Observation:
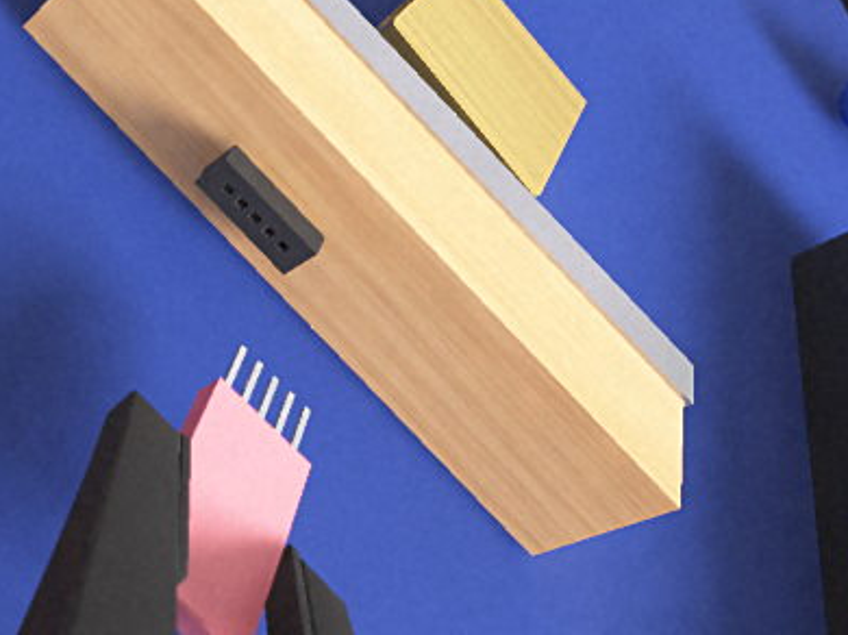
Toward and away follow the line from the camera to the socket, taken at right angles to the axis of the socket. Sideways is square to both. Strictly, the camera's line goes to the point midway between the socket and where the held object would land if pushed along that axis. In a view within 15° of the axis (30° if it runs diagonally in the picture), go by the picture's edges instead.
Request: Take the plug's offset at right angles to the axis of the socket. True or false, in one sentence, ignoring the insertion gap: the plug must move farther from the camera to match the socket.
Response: False, it must not move farther from the camera.
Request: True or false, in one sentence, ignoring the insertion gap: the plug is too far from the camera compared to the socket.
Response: True, it is too far from the camera.
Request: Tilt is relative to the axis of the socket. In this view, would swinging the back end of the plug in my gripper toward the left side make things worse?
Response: No
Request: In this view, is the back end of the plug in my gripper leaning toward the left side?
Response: No
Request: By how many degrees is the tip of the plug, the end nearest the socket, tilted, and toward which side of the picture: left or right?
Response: 3° to the left
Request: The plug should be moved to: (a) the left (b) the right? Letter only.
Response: a
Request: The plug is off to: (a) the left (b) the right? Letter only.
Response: b
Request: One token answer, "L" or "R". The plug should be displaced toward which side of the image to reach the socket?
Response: L
